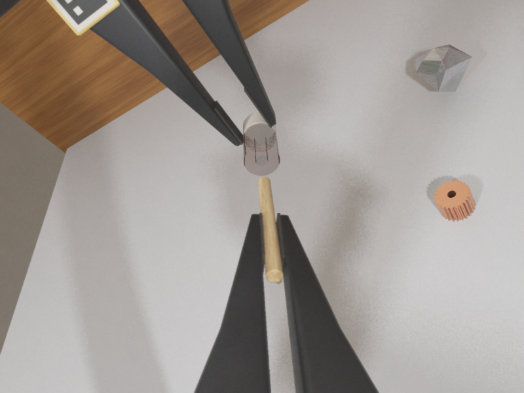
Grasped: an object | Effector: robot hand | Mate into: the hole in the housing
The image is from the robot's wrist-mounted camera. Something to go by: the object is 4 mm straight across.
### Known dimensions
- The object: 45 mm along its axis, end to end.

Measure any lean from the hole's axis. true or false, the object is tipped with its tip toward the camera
false
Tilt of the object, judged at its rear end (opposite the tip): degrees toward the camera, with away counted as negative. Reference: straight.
6°
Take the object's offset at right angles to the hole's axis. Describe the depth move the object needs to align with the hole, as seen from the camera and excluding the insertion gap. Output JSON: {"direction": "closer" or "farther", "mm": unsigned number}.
{"direction": "farther", "mm": 1.5}
